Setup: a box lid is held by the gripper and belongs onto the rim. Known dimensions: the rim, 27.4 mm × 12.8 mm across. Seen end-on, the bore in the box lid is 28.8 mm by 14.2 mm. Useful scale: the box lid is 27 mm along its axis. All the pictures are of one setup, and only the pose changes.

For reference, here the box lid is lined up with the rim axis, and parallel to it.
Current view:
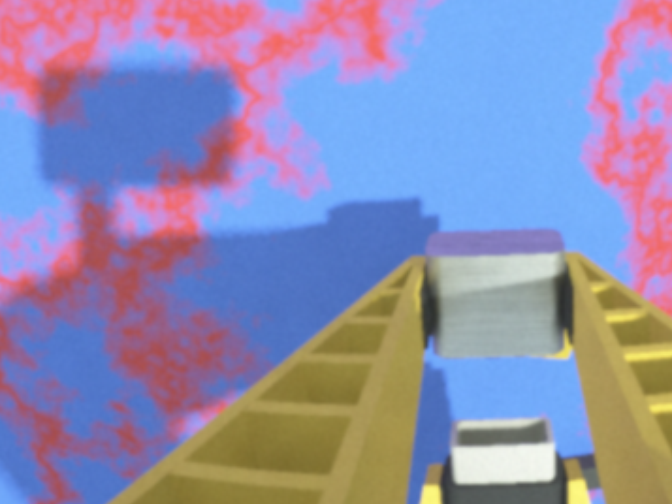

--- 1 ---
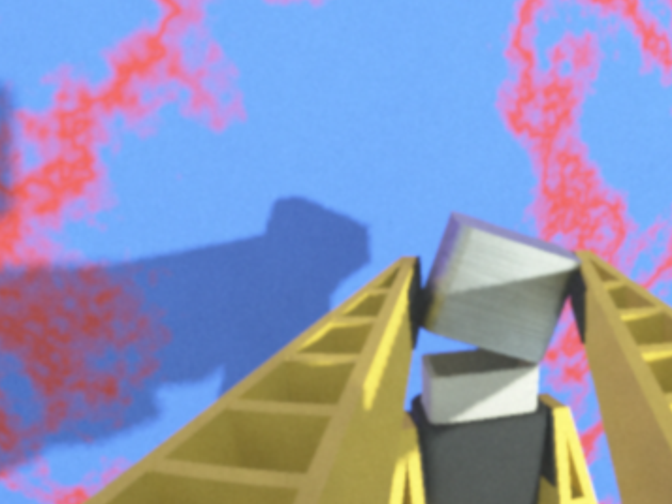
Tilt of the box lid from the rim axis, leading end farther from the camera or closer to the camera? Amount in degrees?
Closer, 8 deg

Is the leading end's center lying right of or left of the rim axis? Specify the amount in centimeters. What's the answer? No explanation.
0.0 cm

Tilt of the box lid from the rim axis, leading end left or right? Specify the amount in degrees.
Left, 18 deg

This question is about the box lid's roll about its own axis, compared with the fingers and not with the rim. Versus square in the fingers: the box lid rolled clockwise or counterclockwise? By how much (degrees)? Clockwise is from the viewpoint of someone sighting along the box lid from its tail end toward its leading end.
Counterclockwise, 10 deg
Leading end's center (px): [478, 335]

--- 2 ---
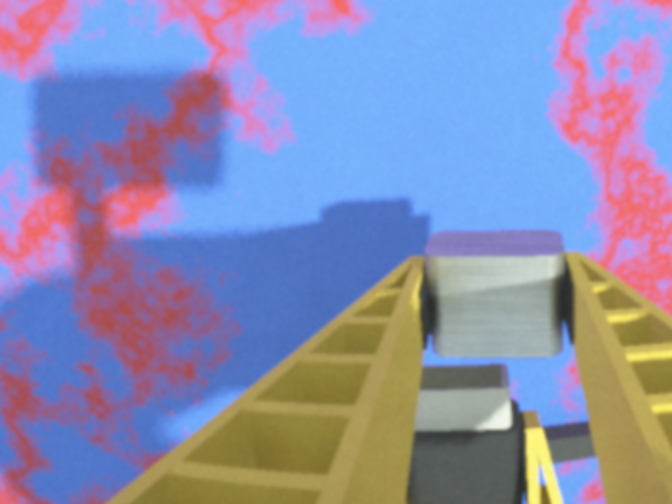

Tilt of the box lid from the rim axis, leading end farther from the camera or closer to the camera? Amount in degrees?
0 deg

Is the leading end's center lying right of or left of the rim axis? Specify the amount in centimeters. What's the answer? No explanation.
Right, 1.1 cm

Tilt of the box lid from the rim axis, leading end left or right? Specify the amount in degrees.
0 deg

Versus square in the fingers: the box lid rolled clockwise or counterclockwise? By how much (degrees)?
Clockwise, 4 deg
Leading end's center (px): [498, 340]

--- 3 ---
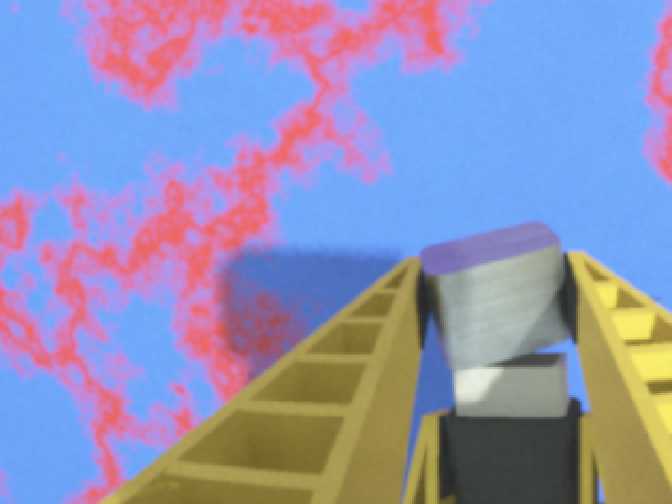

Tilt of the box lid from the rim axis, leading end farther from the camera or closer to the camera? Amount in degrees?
Farther, 18 deg

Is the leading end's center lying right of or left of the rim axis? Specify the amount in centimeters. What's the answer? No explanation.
Left, 0.1 cm

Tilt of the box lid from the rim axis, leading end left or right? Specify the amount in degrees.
Right, 5 deg

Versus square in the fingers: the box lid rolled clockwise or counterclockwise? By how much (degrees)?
Counterclockwise, 15 deg
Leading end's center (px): [504, 340]

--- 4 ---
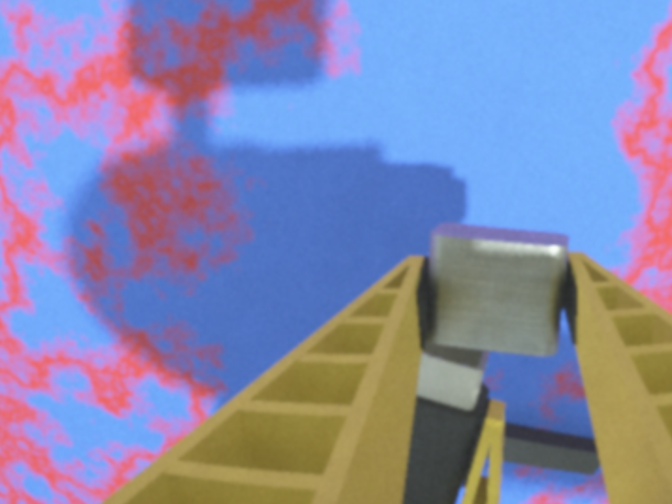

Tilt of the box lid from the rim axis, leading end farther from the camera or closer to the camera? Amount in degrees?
Closer, 10 deg

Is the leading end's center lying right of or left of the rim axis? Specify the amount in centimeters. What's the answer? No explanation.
Right, 1.4 cm

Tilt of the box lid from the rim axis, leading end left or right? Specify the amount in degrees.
Right, 10 deg

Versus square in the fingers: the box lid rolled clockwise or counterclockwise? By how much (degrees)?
Clockwise, 8 deg
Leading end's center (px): [493, 338]

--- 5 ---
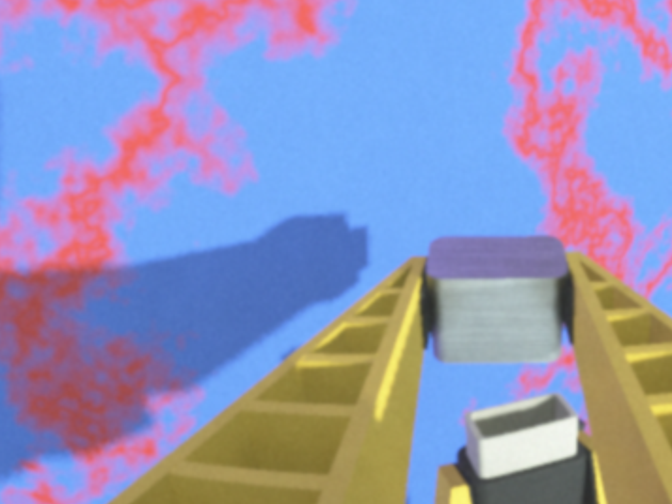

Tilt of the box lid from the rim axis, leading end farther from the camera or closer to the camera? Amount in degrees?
Farther, 12 deg

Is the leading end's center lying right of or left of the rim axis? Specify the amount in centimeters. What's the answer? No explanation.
Left, 0.6 cm

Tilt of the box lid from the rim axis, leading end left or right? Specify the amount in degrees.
Left, 1 deg

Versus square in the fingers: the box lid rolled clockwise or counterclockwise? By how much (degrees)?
0 deg
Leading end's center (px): [497, 340]

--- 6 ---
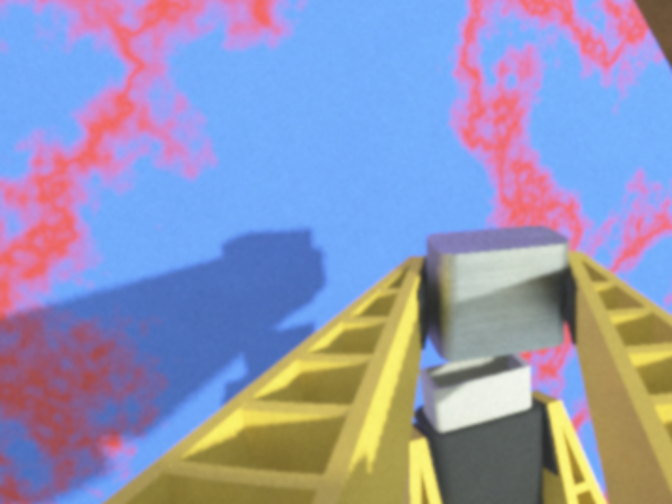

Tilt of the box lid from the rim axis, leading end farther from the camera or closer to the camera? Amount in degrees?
Closer, 1 deg

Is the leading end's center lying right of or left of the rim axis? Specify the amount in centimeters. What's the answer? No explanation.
Right, 0.6 cm

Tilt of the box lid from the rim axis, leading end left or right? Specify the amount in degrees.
Left, 4 deg

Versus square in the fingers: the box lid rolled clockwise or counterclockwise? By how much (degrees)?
Counterclockwise, 19 deg
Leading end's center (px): [496, 340]

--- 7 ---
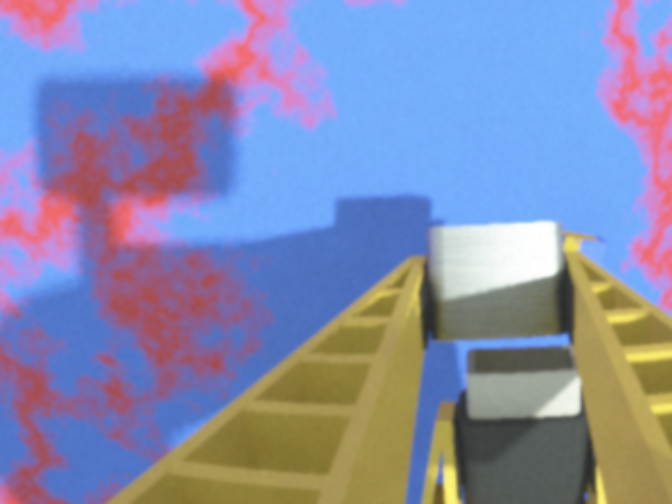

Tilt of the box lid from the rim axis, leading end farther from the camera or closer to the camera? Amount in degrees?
Closer, 20 deg

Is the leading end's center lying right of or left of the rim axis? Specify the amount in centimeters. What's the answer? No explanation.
Left, 0.6 cm

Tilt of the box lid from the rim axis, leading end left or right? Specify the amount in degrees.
Right, 1 deg

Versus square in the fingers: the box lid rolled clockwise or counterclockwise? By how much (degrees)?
Counterclockwise, 3 deg
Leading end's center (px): [498, 334]
